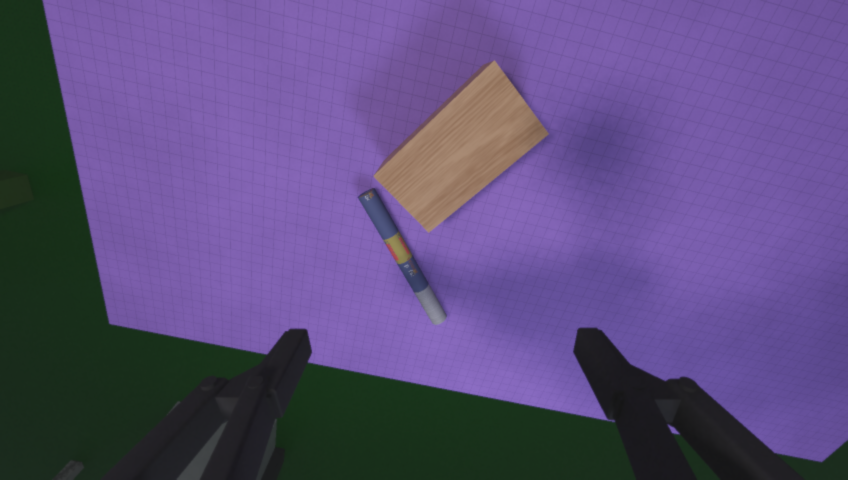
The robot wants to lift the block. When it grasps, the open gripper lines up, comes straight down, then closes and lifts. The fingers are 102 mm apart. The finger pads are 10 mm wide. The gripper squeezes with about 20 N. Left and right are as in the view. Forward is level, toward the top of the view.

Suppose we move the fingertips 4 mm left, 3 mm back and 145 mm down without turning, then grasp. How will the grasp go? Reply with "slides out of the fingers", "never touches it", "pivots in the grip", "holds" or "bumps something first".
slides out of the fingers

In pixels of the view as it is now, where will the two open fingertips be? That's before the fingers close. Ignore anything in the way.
(367, 215) and (498, 213)
